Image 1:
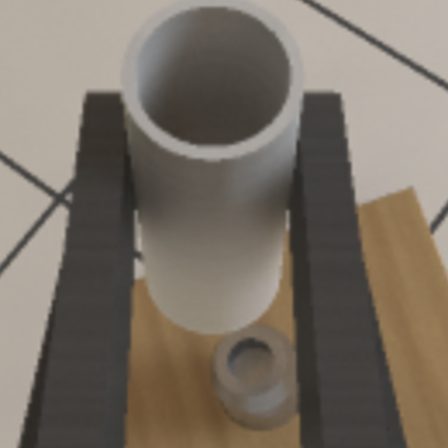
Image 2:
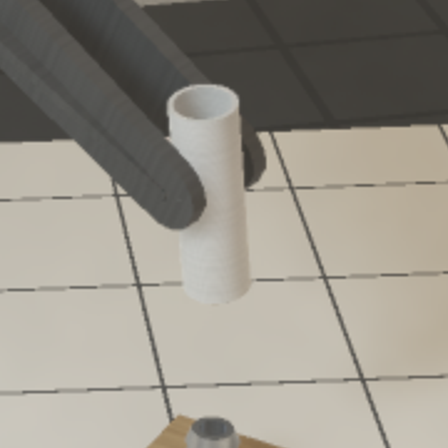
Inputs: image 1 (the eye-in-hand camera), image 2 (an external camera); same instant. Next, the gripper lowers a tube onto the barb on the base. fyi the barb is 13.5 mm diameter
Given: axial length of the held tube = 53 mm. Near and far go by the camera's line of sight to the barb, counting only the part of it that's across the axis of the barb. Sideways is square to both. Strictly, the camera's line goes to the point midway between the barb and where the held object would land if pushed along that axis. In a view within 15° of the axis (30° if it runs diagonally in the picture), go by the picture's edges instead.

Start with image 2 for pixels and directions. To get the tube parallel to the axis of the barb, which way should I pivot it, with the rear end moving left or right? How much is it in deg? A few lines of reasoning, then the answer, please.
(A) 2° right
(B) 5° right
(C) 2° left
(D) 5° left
Bottom at (217, 284)
50 mm back along its center line: (203, 112)
If it were straight, that would be at (222, 101)
The difference has a component of 18.4 px left
At about 4.34 px/mm, that's 18.4 / 4.34 = 4.2 mm
Its rear end leans asin(4.2 / 50) = 5° that way, so its bottom points right
=> B
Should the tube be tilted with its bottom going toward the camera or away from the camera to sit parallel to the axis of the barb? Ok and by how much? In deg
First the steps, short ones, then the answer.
If it were straight, the tube would be seen about 59° from end-on
It's seen about 54° from end-on
Its rear end leans 59 - 54 = 5° toward the camera, so its bottom points away from the camera
=> toward, 5°
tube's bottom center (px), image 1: (212, 269)
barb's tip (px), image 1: (250, 360)
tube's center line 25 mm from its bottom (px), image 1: (212, 191)
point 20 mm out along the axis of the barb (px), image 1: (234, 320)
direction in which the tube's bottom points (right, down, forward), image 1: [0.00, 0.41, 0.91]
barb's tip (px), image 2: (213, 428)
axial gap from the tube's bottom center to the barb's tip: 41.5 mm
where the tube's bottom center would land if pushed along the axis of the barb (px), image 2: (212, 428)
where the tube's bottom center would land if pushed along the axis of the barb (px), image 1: (250, 361)
